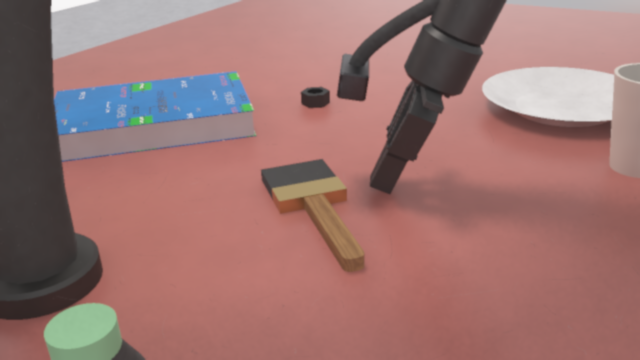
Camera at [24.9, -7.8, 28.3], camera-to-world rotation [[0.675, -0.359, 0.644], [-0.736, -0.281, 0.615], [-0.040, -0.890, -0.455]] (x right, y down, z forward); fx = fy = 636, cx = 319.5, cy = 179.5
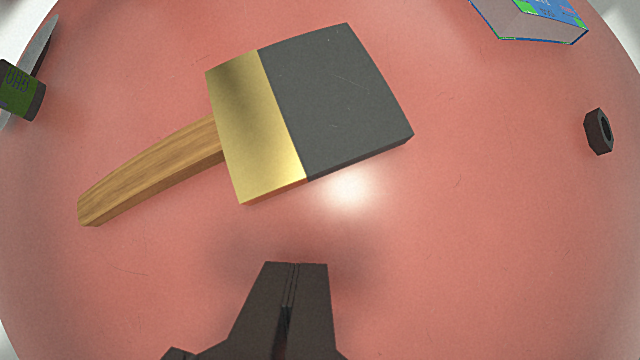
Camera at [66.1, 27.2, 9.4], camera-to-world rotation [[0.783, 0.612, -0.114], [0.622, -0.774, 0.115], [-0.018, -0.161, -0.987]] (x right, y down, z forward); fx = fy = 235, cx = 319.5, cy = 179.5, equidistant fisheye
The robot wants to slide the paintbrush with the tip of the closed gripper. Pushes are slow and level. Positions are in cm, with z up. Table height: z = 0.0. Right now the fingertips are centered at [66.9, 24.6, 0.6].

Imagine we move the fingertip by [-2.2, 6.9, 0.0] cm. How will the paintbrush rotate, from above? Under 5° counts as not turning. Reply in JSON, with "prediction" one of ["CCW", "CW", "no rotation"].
{"prediction": "CCW"}
